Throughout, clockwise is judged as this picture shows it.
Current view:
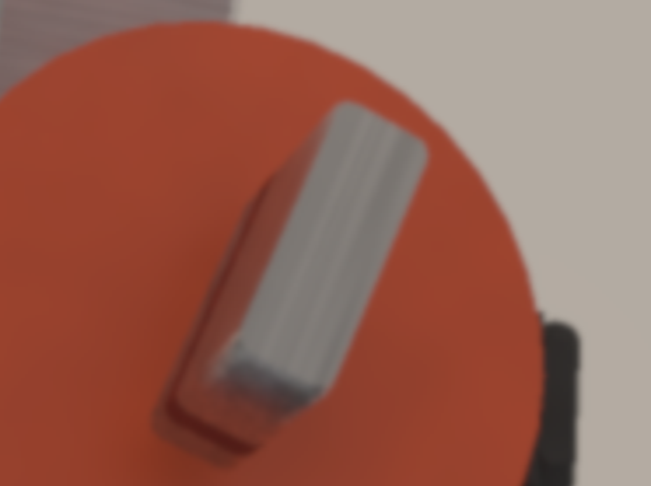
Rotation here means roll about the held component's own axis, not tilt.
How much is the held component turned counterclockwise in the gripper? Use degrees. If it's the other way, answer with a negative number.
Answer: -18

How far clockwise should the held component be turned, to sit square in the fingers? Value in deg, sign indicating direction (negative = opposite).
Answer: -18
